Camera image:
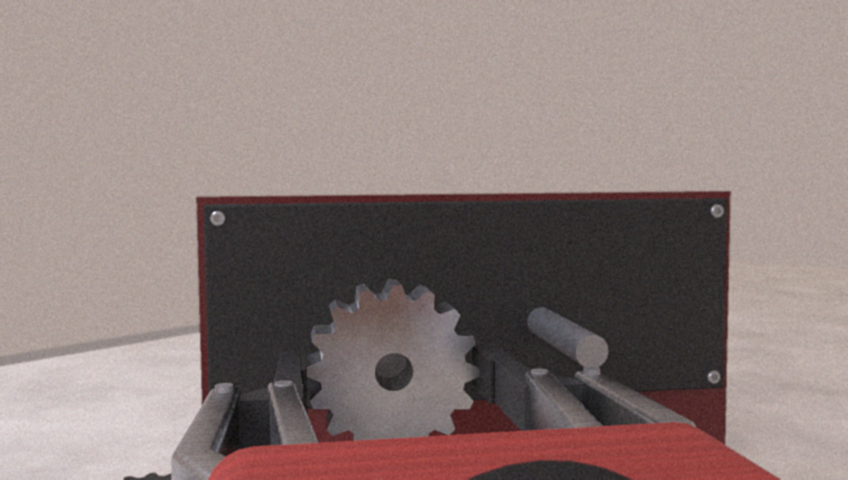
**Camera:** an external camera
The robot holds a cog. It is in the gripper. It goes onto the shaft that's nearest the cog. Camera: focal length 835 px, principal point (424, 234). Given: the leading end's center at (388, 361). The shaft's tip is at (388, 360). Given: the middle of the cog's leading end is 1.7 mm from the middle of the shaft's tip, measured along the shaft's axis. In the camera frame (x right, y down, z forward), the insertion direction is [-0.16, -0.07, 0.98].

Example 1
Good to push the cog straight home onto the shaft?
Yes. It's lined up and straight, so guide it straight on.
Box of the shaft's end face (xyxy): [371, 342, 406, 377]
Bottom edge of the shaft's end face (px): (388, 377)
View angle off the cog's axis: 14°
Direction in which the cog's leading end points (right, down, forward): [-0.15, -0.07, 0.99]
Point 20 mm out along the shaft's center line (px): (396, 374)
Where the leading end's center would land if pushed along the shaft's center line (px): (388, 360)
